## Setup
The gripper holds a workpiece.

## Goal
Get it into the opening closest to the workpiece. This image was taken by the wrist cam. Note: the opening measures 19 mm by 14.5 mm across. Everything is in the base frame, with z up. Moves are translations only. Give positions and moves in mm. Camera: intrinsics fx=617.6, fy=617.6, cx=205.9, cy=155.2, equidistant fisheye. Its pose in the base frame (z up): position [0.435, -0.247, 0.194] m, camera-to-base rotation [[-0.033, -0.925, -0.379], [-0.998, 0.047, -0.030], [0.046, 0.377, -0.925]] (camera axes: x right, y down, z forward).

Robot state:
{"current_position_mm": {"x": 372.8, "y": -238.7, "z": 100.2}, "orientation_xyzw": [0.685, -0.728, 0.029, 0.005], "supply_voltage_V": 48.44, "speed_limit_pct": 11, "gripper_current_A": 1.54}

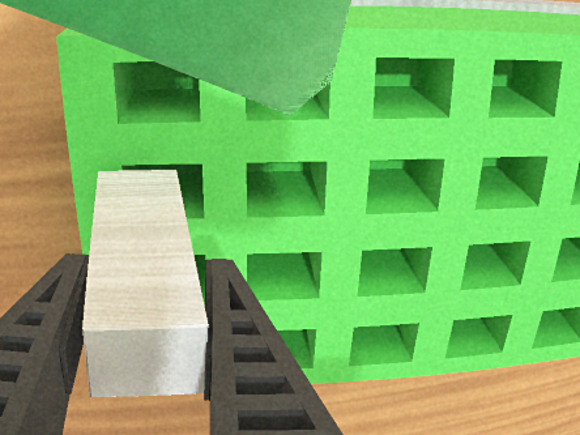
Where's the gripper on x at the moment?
372.8 mm
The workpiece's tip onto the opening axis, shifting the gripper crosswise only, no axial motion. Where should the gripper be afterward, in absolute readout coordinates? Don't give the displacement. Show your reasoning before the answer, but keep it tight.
Now at {"x": 372.8, "y": -238.7, "z": 100.2}
Move by {"x": 0.2, "y": -6.0, "z": 0.4}
x: 372.8 + 0.2 = 373.0
y: -238.7 - 6.0 = -244.7
z: 100.2 + 0.4 = 100.6
So: {"x": 373.0, "y": -244.7, "z": 100.6}
